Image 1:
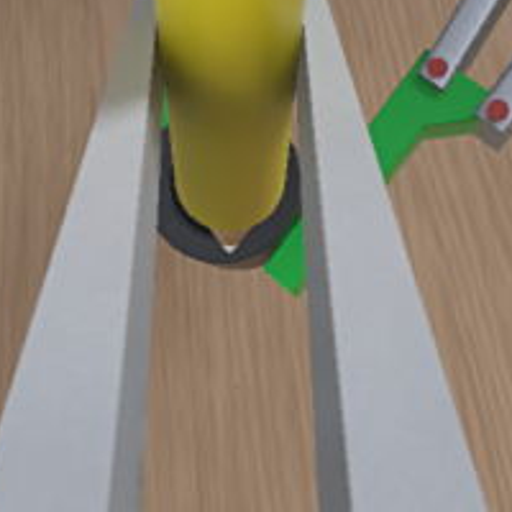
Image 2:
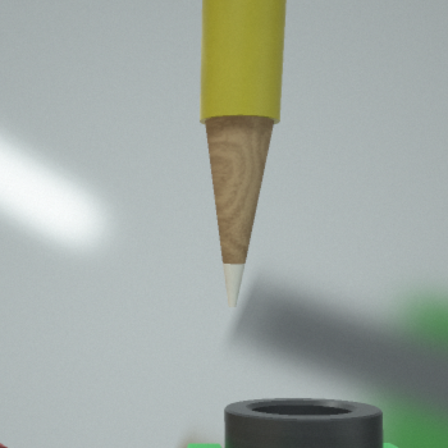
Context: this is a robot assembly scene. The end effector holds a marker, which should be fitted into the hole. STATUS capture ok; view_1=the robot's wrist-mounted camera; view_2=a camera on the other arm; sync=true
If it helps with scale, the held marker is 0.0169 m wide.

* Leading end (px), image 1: [229, 247]
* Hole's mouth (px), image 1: [220, 180]
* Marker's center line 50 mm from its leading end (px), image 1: [229, 154]
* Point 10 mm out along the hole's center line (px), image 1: [213, 174]
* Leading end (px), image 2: [232, 306]
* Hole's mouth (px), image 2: [300, 407]
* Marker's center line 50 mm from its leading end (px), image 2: [241, 68]
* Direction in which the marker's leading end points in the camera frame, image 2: [-0.02, 0.98, 0.21]
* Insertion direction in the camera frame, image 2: [0.01, 1.00, -0.03]
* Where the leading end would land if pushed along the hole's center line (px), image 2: [233, 403]
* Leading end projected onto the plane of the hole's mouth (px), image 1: [245, 254]
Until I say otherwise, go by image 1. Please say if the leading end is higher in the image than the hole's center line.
No
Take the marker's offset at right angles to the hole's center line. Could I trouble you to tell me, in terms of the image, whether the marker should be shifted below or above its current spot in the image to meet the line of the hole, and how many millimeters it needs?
Above, 14.4 mm
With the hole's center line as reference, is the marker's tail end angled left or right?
Right
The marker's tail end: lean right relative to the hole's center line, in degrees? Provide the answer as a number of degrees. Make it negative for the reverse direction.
8
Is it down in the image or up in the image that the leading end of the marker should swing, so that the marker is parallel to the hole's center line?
Up
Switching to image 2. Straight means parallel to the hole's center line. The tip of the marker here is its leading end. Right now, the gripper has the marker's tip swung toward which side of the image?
Left
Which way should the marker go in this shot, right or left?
It should go right.
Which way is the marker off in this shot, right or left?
It's off to the left.
